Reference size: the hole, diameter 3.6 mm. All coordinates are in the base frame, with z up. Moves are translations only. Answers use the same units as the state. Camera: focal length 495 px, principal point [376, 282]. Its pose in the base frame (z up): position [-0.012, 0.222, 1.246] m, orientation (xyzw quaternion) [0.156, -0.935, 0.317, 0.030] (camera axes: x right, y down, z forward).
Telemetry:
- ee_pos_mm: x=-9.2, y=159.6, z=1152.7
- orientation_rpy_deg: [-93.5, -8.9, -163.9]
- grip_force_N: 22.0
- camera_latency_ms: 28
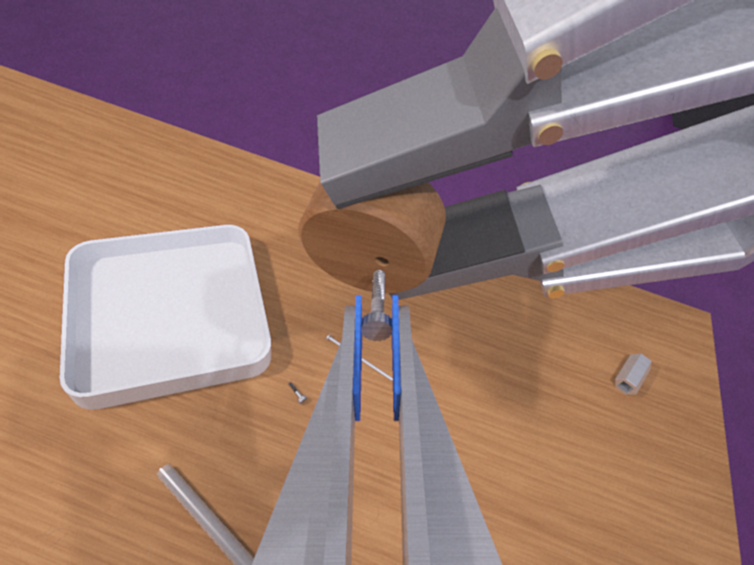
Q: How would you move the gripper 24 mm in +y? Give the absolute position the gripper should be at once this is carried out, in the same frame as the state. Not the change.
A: x=-9.2, y=183.6, z=1152.7

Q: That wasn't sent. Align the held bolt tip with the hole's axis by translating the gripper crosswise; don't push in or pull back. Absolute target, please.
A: x=-8.9, y=159.9, z=1155.5
